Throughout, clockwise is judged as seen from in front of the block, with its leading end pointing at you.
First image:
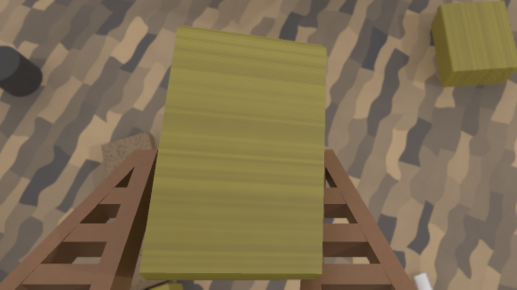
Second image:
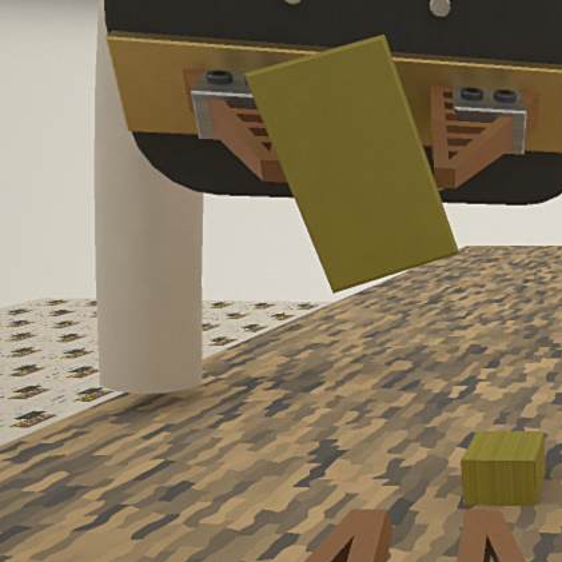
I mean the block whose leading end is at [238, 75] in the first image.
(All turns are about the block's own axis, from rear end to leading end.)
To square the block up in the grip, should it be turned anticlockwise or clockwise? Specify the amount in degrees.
Clockwise, 19°
